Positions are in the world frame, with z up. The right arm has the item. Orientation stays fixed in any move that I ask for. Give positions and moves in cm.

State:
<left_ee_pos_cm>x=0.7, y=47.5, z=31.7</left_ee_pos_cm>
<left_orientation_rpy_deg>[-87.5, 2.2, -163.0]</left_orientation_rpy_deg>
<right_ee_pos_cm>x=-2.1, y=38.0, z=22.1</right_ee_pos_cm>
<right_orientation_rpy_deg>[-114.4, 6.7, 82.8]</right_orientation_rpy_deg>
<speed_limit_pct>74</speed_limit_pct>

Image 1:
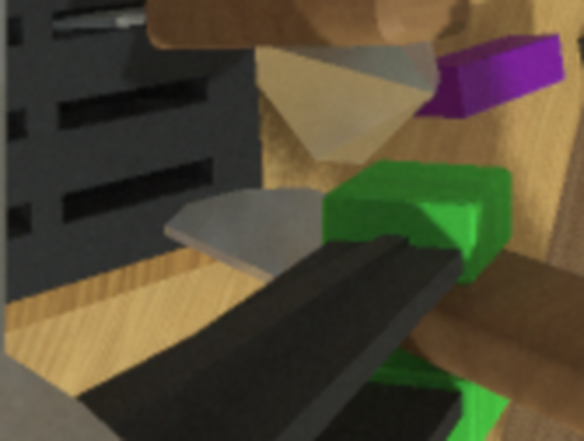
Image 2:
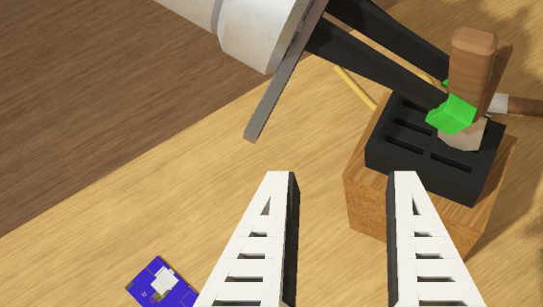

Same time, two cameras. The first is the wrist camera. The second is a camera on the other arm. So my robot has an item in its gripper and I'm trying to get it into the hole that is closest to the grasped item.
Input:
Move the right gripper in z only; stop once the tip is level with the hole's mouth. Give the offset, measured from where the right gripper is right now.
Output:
x=0.0, y=0.0, z=-2.1
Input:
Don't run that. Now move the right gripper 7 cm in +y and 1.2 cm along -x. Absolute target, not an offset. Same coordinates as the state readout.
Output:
x=-3.3, y=45.0, z=22.1
